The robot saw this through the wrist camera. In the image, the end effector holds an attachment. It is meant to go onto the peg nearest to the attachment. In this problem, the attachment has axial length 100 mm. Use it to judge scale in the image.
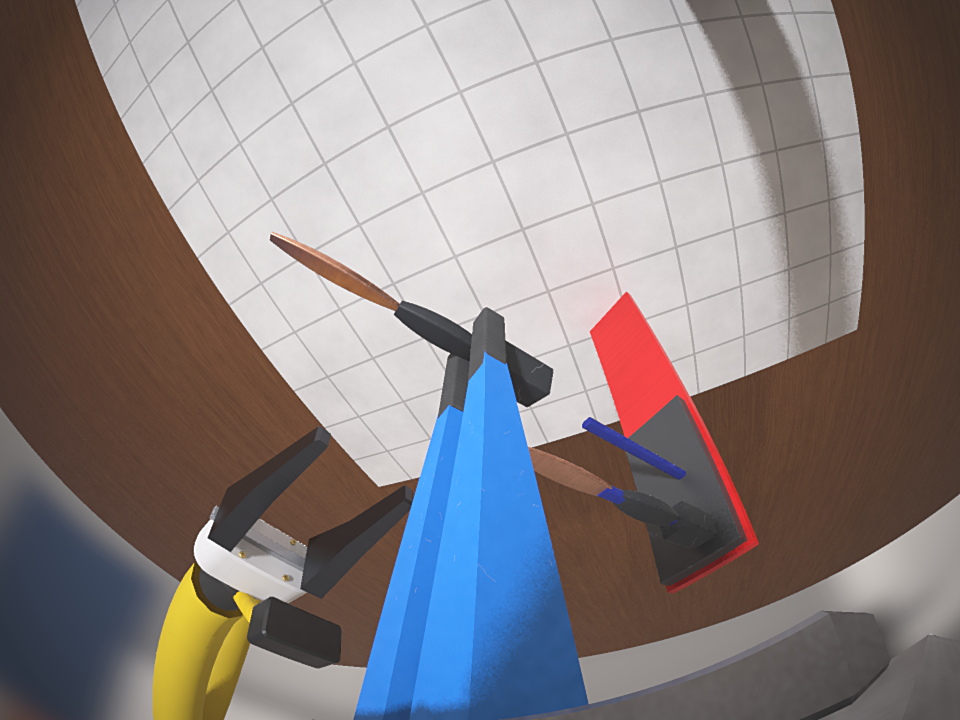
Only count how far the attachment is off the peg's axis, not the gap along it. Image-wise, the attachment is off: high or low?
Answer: High
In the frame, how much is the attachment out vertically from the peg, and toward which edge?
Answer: 2 mm, toward the top edge
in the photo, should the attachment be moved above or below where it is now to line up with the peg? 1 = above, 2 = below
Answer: 2
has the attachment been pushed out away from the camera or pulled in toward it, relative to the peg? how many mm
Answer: pulled in toward the camera, 3 mm
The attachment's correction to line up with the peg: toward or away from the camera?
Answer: Away
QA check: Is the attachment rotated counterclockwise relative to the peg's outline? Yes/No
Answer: No
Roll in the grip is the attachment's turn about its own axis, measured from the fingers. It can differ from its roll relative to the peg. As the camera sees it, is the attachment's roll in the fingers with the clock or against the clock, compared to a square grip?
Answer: with the clock
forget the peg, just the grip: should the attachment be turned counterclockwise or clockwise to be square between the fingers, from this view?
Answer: counterclockwise
